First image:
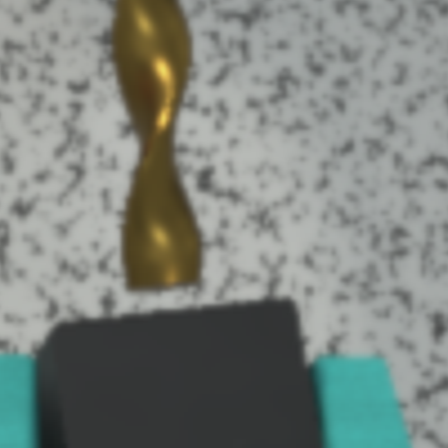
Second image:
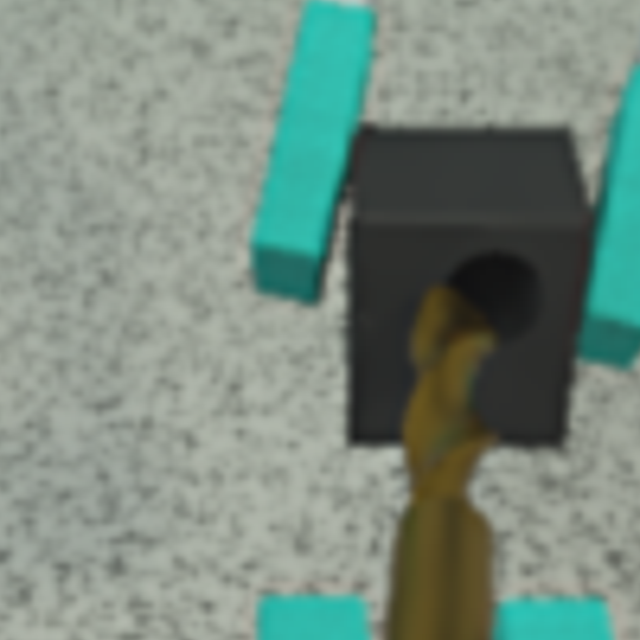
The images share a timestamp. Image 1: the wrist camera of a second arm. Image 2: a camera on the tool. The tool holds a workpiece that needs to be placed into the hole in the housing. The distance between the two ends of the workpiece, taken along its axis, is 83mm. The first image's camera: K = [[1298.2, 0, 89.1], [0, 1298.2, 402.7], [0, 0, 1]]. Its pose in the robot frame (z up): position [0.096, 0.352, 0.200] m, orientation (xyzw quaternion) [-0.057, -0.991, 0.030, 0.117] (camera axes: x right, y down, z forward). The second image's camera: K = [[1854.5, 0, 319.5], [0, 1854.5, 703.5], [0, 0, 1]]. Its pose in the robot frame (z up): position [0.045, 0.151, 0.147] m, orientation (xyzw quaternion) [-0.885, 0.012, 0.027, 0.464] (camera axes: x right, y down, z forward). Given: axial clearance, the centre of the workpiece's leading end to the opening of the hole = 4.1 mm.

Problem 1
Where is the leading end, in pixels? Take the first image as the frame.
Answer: (163, 287)
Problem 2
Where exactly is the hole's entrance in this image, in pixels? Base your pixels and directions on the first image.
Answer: (132, 329)
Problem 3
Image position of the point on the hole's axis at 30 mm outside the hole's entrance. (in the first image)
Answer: (92, 59)
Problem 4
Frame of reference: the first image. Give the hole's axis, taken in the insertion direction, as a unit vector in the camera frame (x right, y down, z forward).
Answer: [0.14, 0.98, -0.14]
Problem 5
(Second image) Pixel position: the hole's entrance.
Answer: (492, 298)
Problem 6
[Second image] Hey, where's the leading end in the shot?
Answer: (457, 317)
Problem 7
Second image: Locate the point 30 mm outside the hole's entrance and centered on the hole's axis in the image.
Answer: (516, 450)
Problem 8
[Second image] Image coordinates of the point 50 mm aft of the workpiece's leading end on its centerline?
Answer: (442, 564)
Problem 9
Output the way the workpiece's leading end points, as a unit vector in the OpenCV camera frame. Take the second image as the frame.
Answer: [0.08, -0.58, 0.81]
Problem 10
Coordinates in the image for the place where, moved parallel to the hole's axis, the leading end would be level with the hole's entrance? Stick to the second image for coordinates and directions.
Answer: (455, 298)
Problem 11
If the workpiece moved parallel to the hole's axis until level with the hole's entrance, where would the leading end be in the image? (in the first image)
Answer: (169, 325)
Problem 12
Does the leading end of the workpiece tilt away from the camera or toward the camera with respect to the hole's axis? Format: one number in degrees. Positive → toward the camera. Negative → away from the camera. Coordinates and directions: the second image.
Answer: -5
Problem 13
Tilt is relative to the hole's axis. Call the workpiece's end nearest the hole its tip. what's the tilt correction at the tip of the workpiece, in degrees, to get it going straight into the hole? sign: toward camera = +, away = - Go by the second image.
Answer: +5°
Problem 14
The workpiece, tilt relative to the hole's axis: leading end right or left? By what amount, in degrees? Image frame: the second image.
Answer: Right, 4°
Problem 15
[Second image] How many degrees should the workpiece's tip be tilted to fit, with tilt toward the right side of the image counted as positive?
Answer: -4°
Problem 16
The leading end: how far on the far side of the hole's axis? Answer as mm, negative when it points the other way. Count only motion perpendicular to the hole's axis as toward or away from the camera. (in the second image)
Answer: -1
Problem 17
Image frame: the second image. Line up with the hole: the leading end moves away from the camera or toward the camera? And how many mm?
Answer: Away, 1 mm
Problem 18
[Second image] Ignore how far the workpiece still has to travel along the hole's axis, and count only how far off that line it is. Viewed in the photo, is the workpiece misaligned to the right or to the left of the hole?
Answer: Left
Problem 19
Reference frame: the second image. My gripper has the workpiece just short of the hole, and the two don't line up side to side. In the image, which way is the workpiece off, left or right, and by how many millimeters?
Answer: Left, 4 mm
